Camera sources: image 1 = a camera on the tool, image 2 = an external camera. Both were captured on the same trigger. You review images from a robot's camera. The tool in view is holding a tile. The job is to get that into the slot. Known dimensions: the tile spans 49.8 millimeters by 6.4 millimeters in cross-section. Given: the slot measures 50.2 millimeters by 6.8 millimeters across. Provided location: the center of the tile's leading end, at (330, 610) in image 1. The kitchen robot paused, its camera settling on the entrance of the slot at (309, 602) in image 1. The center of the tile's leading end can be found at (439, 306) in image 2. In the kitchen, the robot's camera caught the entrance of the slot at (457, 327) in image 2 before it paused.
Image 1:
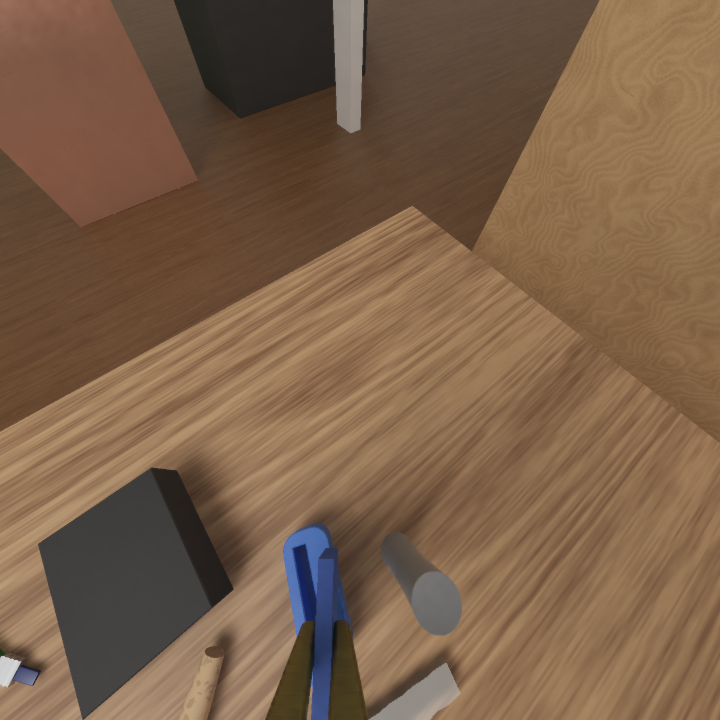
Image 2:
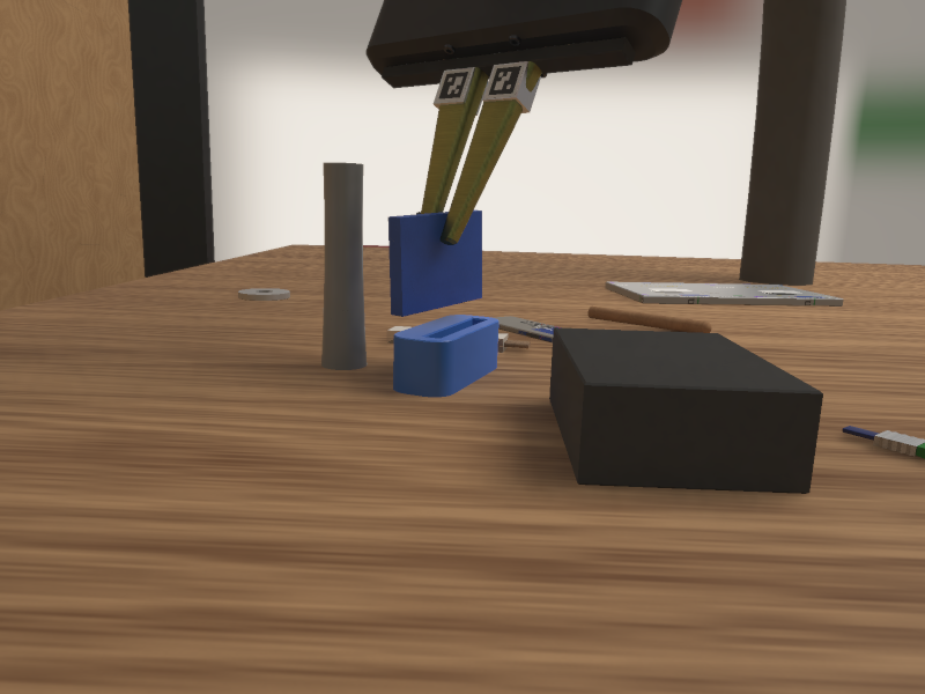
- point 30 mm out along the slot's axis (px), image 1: (300, 629)
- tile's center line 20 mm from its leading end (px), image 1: (327, 624)
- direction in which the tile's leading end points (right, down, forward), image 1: [-0.01, 0.49, 0.87]
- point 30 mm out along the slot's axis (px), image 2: (459, 253)
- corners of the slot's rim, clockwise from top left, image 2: (422, 336), (472, 317), (486, 319), (439, 338)
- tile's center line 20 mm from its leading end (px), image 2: (438, 258)
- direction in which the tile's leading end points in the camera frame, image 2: [0.00, 0.97, 0.25]
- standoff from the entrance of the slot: 7.3 mm
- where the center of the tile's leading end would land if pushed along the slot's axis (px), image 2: (438, 323)
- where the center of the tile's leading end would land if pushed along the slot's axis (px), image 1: (331, 604)
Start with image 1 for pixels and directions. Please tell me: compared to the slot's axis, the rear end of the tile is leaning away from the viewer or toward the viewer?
toward
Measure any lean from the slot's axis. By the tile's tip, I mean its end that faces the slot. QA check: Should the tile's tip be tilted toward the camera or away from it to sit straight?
The tip should be tilted 3° toward the camera.
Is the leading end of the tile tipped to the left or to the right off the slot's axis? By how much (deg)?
right, 1°
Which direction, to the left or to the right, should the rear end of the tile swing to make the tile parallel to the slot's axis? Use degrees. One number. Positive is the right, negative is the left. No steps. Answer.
1
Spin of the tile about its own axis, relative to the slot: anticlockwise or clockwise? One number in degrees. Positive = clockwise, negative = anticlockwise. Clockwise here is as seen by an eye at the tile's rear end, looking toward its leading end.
17
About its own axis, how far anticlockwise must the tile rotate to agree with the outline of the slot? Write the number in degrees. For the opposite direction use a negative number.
17
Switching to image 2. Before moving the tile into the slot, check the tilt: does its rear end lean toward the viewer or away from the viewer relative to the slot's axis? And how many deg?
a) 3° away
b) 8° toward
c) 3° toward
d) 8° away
c
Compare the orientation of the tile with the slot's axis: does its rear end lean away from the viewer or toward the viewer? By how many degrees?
toward, 3°
